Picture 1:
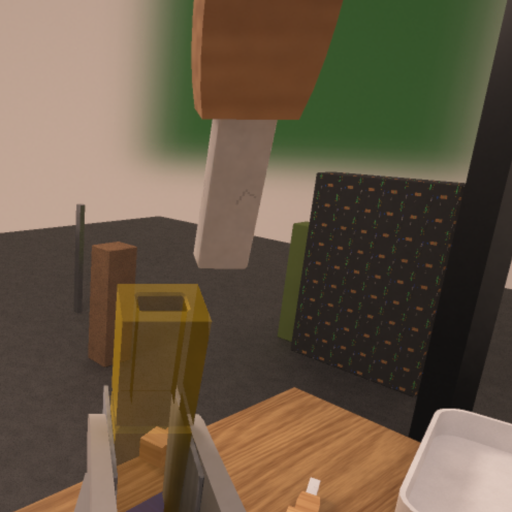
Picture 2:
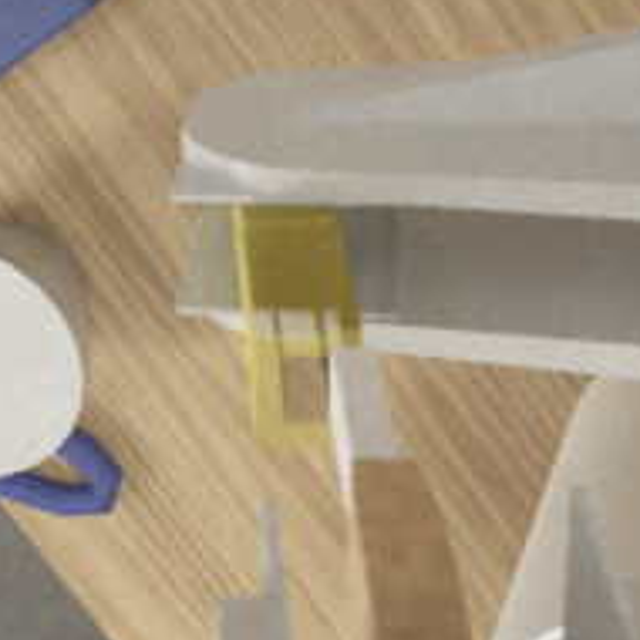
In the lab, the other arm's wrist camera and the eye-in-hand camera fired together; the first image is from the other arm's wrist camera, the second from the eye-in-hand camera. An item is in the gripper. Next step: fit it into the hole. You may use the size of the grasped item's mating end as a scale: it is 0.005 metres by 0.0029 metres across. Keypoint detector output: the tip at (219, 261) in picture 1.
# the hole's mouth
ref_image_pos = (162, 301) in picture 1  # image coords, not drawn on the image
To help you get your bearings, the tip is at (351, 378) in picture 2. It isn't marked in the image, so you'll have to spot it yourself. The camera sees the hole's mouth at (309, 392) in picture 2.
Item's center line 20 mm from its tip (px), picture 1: (254, 57)
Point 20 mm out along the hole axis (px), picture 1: (181, 127)
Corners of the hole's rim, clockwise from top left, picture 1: (136, 293), (183, 293), (188, 309), (139, 309)
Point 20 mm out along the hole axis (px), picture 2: (337, 571)
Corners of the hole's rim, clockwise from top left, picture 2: (285, 359), (332, 357), (332, 424), (286, 426)
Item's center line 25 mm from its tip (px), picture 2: (402, 630)
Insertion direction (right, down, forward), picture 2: [-0.03, -0.40, 0.92]
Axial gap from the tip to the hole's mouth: 6.6 mm
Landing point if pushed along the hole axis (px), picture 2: (341, 328)
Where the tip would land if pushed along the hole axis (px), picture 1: (210, 313)
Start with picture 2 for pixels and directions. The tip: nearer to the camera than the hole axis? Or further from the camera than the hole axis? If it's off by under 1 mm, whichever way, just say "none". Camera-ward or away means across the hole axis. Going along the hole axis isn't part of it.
Nearer
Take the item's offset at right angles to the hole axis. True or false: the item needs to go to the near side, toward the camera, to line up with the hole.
False
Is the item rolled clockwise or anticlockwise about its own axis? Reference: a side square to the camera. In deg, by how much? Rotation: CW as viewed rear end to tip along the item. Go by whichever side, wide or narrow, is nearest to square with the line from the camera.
Clockwise, 11°
